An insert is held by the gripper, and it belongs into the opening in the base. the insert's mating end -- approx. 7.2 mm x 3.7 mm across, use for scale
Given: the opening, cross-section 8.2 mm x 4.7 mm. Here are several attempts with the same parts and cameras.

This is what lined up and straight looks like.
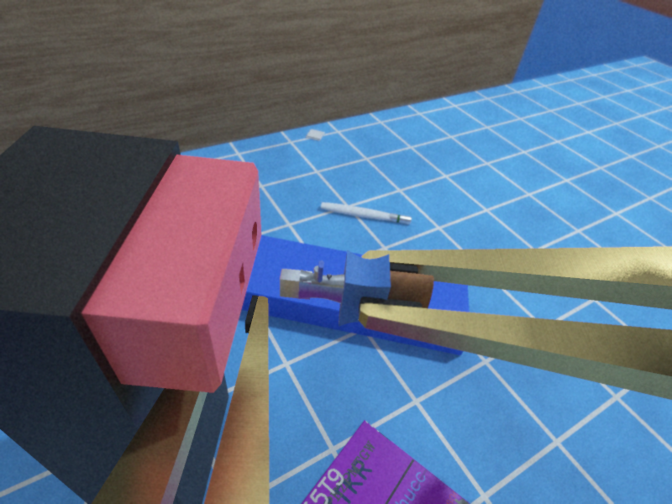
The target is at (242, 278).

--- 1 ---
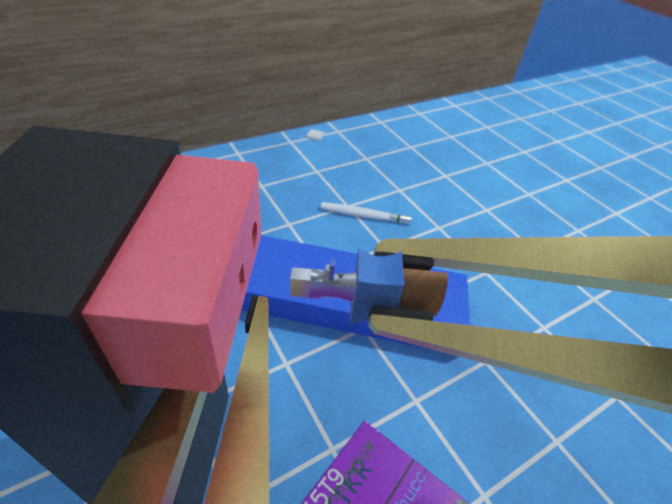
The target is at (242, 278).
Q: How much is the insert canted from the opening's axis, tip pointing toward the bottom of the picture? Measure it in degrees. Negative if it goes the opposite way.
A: 1
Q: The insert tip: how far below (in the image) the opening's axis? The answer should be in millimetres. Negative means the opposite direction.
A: 0
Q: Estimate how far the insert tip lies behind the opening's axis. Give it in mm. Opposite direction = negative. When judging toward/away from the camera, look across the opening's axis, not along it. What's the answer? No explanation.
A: -2
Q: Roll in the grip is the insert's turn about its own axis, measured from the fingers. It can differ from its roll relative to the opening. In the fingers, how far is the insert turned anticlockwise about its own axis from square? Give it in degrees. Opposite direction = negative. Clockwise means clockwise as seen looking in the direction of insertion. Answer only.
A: -22
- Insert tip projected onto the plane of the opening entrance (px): (240, 276)
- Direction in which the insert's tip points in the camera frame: [-1.00, -0.09, -0.02]

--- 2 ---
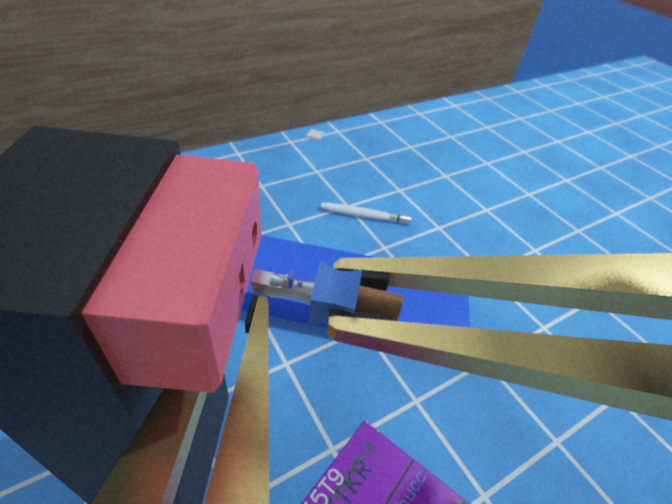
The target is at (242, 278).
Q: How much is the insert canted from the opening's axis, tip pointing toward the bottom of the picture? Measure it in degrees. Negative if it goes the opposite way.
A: -7
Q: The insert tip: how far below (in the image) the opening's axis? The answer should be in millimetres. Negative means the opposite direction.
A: 0
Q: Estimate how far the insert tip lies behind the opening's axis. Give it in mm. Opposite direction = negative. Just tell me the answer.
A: 1
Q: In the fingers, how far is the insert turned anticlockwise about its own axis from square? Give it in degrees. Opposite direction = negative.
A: 16
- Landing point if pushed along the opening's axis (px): (242, 279)
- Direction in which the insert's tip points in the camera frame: [-0.98, -0.21, 0.02]

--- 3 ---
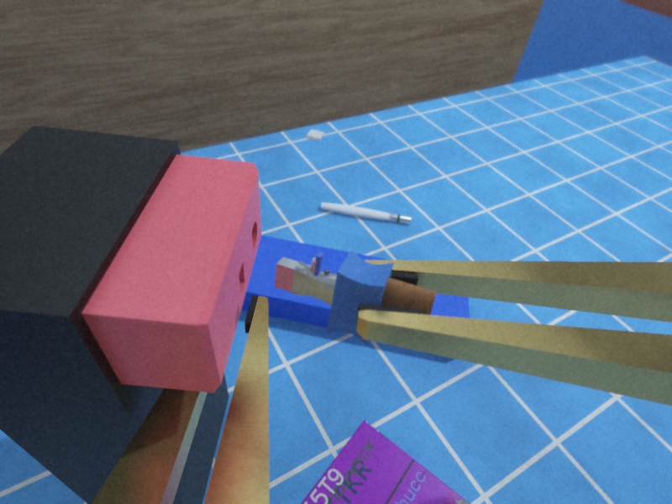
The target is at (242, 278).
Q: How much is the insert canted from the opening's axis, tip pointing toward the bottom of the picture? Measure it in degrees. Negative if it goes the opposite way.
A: -12
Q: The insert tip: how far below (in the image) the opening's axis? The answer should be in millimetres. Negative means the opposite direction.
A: -3
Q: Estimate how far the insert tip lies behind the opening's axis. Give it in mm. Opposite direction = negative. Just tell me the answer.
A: -4
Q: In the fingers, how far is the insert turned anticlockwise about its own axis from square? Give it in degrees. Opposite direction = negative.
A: 0
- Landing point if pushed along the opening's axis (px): (240, 267)
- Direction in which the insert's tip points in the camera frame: [-0.94, -0.28, 0.20]

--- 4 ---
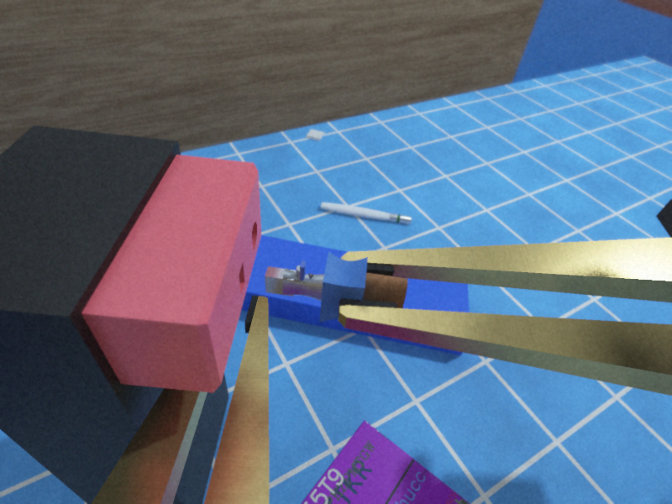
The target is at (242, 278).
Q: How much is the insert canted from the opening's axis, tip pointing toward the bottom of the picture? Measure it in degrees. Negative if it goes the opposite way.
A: -2
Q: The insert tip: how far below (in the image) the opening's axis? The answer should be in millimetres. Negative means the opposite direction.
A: 0
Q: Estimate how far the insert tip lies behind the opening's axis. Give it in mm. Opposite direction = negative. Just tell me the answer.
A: 9
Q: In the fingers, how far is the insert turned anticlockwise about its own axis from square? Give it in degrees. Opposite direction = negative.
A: -3
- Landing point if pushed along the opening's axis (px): (248, 277)
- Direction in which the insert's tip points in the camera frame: [-0.99, -0.14, 0.03]
